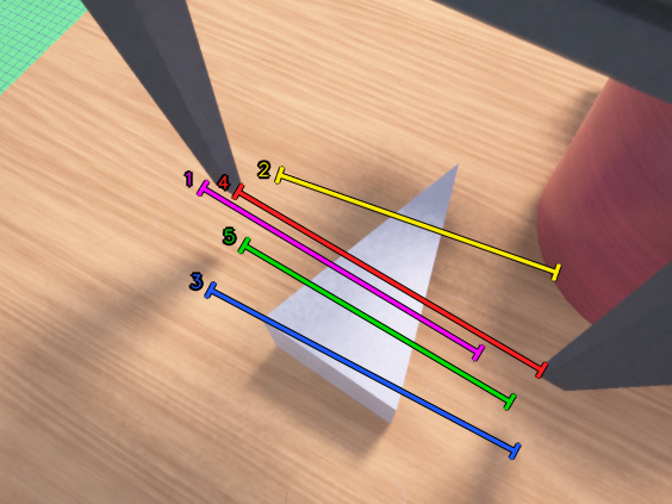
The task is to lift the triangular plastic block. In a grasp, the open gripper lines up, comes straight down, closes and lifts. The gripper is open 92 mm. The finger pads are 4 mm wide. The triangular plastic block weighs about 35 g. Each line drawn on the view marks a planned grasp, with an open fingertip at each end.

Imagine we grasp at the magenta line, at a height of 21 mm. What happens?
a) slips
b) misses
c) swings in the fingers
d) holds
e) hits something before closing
d
